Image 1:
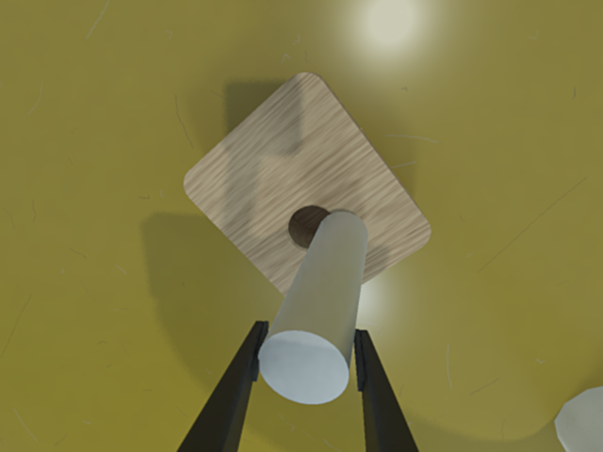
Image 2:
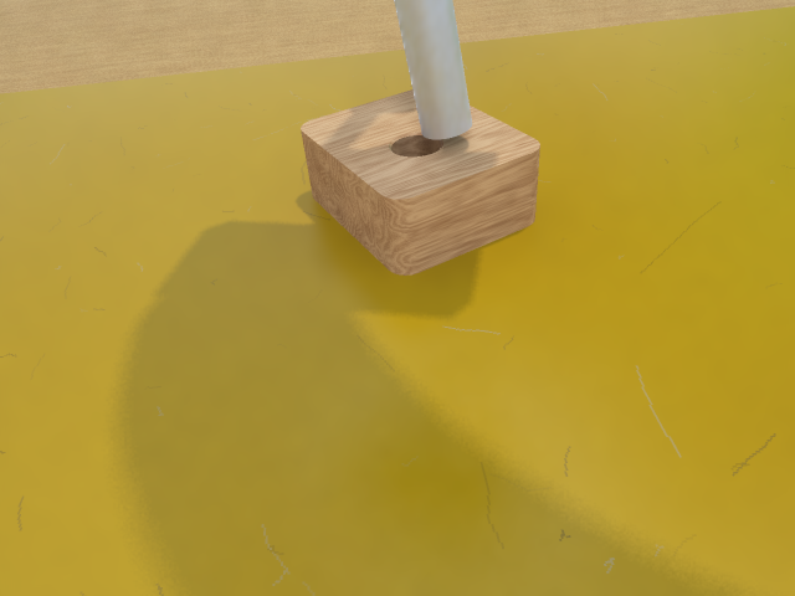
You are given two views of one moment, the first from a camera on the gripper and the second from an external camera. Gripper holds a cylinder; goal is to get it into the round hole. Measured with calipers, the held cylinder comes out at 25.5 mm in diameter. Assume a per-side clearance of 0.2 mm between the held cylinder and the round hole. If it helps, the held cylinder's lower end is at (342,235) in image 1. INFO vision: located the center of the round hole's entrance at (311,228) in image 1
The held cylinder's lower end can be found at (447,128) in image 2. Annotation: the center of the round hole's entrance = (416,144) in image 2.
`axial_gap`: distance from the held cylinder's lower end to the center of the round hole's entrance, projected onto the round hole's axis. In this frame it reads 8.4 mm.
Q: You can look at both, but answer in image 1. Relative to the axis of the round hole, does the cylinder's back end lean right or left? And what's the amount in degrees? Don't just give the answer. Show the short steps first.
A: Leading end at (342,235)
50 mm back along its center line: (327,286)
If it were straight, that would be at (346,289)
The difference has a component of 19.6 px left
At about 2.62 px/mm, that's 19.6 / 2.62 = 7.5 mm
Its back end leans asin(7.5 / 50) = 9° that way, so its leading end points right
Answer: Left, 9 deg
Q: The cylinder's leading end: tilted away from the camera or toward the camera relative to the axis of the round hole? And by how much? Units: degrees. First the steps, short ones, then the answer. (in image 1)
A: If it were straight, the cylinder would be seen about 25° from end-on
It's seen about 24° from end-on
Its back end leans 25 - 24 = 1° toward the camera, so its leading end points away from the camera
Answer: Away, 1 deg
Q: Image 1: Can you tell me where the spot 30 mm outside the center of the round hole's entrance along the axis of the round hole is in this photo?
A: (308,255)
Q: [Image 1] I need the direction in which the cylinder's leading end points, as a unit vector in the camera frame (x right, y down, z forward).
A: [0.22, -0.38, 0.90]
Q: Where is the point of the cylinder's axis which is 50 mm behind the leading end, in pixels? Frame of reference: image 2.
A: (427,25)
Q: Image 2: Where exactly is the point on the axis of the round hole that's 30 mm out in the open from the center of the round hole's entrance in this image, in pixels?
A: (412,86)
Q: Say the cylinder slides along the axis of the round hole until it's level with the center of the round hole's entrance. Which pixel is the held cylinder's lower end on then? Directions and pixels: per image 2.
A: (447,143)
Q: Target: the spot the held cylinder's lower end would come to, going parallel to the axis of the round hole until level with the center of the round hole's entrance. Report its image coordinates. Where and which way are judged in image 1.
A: (342,228)
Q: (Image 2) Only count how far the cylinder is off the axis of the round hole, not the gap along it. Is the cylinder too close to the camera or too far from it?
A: Too close
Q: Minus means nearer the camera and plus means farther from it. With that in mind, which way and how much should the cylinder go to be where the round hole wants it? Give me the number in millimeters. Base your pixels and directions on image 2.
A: +1.5 mm
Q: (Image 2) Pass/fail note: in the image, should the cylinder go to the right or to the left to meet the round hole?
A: To the left
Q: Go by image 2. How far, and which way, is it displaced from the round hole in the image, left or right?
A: 15.9 mm right
